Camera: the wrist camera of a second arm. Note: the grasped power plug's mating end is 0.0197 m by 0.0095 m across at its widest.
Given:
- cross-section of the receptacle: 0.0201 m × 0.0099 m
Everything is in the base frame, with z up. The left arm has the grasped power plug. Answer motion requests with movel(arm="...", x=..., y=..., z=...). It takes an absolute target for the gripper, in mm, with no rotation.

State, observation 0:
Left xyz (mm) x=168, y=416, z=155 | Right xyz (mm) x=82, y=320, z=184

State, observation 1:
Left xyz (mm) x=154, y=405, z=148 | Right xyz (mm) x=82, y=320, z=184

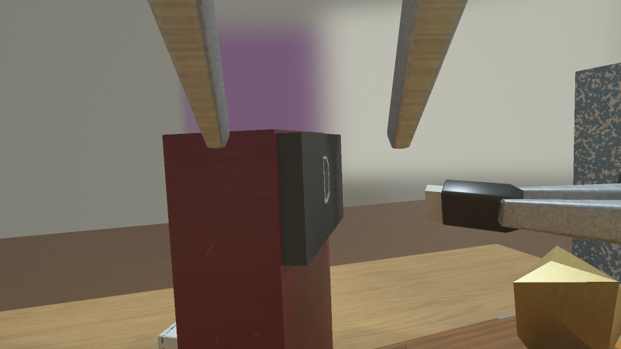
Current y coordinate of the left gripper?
405 mm

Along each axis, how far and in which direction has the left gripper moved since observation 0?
x=-14, y=-11, z=-7

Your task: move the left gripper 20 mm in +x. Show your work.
Now at x=154, y=405, z=148
Move by x=20, y=0, z=0
x: 154 + 20 = 174
y: 405 + 0 = 405
z: 148 + 0 = 148
=> movel(arm="left", x=174, y=405, z=148)
